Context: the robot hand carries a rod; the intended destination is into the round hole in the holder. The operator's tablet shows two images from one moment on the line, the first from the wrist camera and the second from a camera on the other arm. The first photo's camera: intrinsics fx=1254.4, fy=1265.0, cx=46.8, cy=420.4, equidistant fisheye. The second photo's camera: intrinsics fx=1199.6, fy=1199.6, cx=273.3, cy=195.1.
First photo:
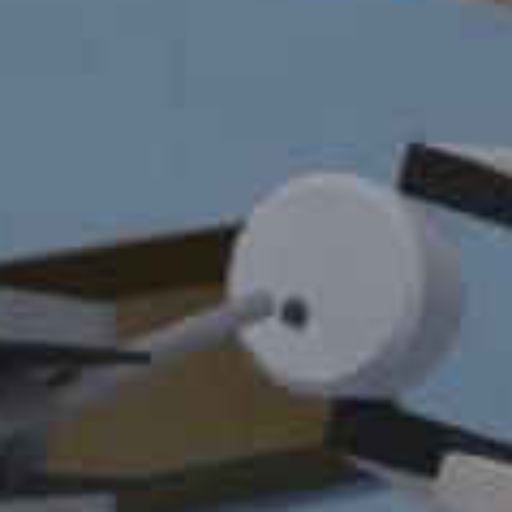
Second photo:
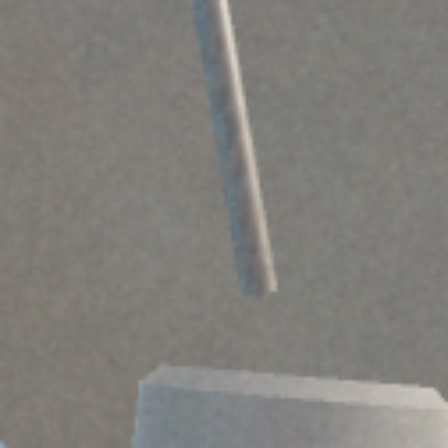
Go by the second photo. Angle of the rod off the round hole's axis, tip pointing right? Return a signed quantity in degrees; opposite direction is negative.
+15
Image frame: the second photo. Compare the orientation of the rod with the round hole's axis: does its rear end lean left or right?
left
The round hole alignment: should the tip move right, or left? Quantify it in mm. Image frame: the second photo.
left, 1 mm
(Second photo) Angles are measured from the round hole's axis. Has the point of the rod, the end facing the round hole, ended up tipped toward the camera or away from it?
Away from it
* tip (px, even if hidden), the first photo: (265, 302)
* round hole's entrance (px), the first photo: (293, 314)
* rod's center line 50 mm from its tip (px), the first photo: (54, 394)
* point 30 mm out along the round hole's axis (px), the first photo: (181, 298)
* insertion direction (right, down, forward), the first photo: [0.65, 0.00, 0.76]
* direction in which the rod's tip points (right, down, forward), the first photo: [0.61, -0.28, 0.74]
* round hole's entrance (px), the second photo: (244, 371)
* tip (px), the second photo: (260, 297)
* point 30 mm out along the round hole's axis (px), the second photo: (268, 103)
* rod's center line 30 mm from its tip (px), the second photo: (214, 30)
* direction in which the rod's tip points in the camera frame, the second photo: [0.17, 0.98, -0.03]
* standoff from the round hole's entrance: 8 mm
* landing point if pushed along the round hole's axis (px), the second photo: (254, 372)
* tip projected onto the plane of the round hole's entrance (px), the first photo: (293, 307)
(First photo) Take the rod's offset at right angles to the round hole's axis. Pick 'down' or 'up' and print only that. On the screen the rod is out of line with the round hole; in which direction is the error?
up
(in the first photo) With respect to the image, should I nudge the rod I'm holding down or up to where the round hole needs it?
down
